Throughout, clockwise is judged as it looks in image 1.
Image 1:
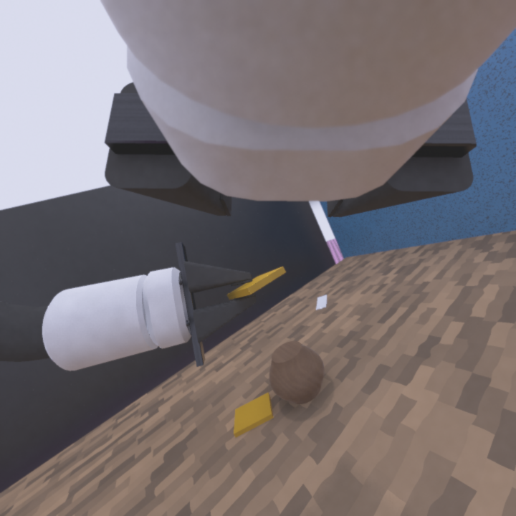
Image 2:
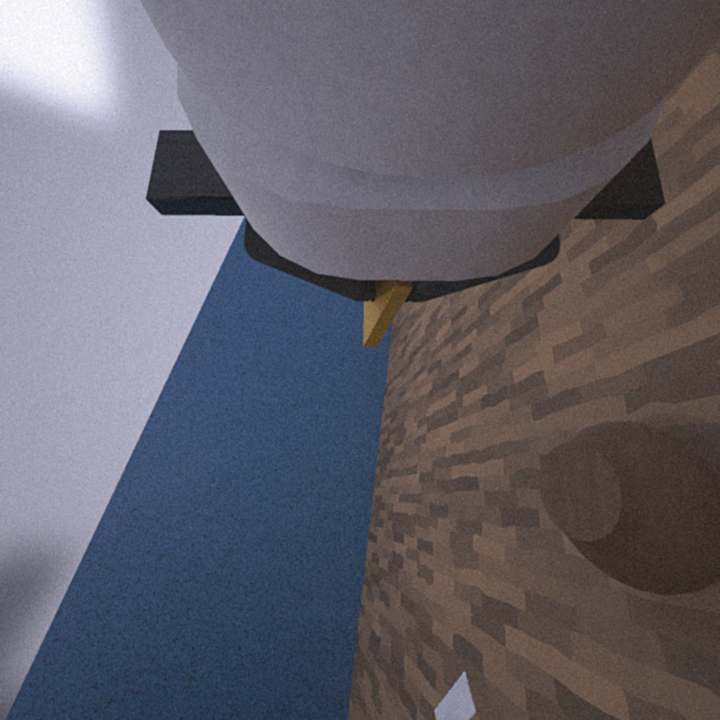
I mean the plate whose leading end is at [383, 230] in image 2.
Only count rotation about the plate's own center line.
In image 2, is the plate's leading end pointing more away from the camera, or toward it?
Away

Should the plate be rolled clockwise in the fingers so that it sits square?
Yes

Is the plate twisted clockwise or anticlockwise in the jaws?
Anticlockwise
